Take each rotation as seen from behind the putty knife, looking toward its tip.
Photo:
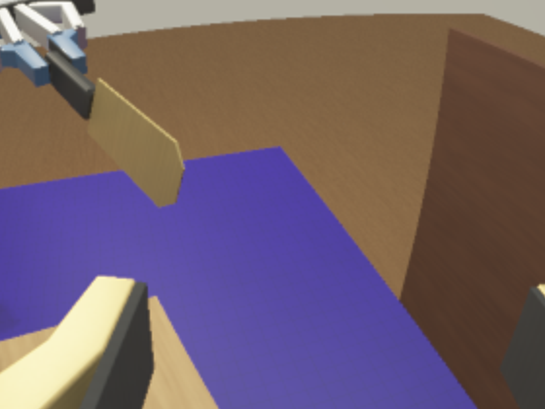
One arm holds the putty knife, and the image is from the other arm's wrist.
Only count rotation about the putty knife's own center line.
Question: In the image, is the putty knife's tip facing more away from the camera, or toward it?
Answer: Toward

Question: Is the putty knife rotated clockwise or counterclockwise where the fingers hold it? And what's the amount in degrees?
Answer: Counterclockwise, 17 deg
